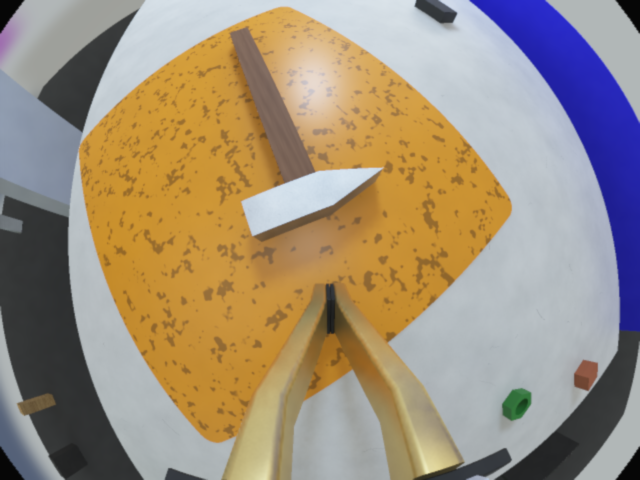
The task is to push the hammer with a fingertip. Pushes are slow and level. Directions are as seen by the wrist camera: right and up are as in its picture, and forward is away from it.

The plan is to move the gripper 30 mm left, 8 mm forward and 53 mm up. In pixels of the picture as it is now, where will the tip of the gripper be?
(278, 209)

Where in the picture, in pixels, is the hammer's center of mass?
(296, 181)

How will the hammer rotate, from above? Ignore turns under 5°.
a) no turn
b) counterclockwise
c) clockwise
c

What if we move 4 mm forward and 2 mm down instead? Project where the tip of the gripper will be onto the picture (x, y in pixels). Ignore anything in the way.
(329, 301)
